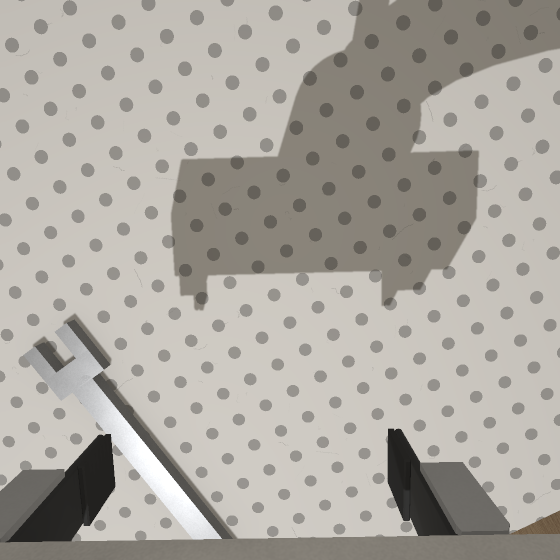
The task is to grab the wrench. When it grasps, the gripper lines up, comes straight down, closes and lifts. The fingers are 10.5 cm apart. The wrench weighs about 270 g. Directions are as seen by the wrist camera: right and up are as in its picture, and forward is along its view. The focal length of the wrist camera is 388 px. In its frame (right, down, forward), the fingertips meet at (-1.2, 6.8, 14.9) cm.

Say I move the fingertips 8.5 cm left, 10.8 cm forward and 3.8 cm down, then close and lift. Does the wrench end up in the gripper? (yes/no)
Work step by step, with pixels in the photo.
Open fingertips: (54, 442) and (212, 439)
Their height above the table: 0.5 cm
Way in: clear.
The fingers overlap it by 0.5 cm from their tips.
Width at the pads: 3.3 cm
Once gripped, the pads press on it head-on.
Weight: about 270 g
Center of mass: (134, 442), 0.1 cm horizontally from the middle of where it's gripped
The pads can hold that.
Answer: yes
